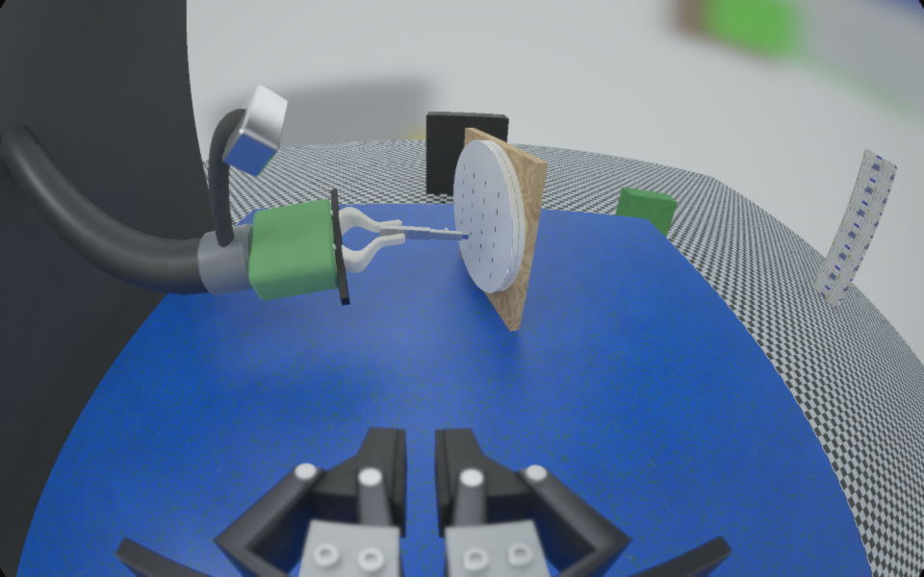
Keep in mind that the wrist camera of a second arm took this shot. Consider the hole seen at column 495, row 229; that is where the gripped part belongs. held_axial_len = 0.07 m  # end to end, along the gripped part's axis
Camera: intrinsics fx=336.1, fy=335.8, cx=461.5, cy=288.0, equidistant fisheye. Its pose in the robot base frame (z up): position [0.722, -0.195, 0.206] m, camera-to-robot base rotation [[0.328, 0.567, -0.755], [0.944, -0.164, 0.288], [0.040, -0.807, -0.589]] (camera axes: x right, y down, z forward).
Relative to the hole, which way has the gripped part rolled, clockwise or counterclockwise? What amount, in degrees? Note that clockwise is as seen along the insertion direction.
Can't tell exactly from this view: somewhere between 49 deg clockwise and 25 deg counterclockwise. I'd look again from closer, or from another side.
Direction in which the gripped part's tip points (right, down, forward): [0.98, 0.05, 0.17]
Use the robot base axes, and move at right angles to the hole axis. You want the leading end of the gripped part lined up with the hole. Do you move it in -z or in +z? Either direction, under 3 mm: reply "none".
+z
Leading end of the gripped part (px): (468,236)
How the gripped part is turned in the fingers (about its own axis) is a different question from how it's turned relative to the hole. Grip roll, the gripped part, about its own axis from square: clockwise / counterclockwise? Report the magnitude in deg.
Unclear from this view: probably between 18 deg clockwise and 56 deg counterclockwise. I'd look again from closer, or from another side.
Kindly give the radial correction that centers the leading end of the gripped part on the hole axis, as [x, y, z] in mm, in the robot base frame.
[2.8, 0.0, 5.4]
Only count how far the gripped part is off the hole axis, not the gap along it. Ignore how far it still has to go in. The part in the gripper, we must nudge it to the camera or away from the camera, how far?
To the camera, 5.1 mm.
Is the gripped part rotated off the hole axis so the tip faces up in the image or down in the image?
Down
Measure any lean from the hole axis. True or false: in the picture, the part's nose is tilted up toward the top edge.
False
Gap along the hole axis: 21.8 mm
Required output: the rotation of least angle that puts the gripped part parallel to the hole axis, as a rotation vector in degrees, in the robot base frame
[6, 0, 13]
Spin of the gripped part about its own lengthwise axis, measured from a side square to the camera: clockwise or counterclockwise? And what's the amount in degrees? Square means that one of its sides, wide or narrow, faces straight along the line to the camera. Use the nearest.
Can't tell exactly from this view: probably between 59 deg clockwise and 15 deg counterclockwise. A closer look or another angle would help.
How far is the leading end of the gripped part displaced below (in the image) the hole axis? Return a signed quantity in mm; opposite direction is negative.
3.4
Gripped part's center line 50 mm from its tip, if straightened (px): (406,244)
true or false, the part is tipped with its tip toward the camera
true
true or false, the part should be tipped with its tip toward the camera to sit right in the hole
false
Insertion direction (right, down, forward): [0.94, -0.16, 0.29]
